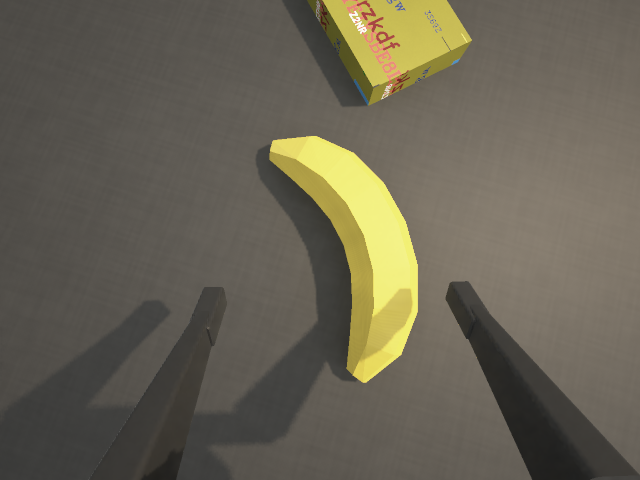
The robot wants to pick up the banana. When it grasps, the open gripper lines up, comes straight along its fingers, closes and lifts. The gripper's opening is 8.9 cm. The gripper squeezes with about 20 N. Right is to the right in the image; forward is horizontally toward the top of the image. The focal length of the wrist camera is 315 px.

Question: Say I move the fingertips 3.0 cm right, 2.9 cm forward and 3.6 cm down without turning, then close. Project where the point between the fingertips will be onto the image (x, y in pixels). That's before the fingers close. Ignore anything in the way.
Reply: (388, 234)

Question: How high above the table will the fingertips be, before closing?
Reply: 0.8 cm

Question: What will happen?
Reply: It's held firmly, and lifts cleanly.
